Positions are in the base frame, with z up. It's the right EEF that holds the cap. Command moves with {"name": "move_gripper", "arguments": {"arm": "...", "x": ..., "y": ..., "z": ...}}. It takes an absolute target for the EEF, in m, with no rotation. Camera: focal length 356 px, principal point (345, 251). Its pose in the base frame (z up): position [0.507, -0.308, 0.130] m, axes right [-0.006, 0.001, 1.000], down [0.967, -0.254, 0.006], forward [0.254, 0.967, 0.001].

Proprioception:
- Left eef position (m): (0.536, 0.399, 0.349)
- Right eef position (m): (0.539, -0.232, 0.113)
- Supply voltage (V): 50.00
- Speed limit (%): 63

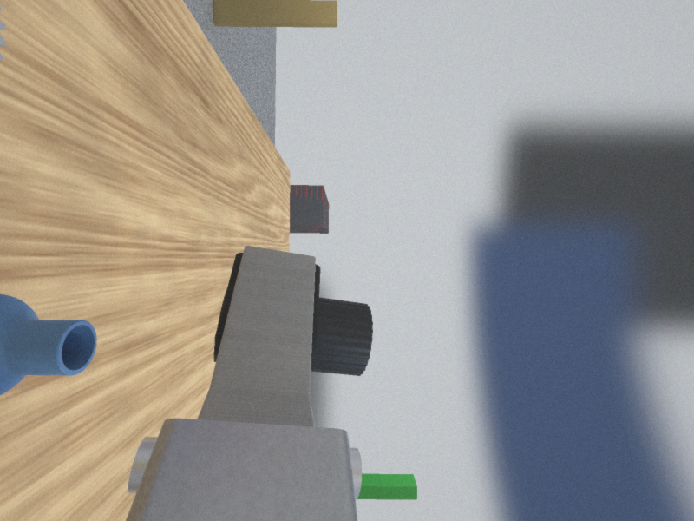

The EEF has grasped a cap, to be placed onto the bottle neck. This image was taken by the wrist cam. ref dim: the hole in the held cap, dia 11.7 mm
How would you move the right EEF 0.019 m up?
{"name": "move_gripper", "arguments": {"arm": "right", "x": 0.539, "y": -0.232, "z": 0.132}}

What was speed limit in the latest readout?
63%
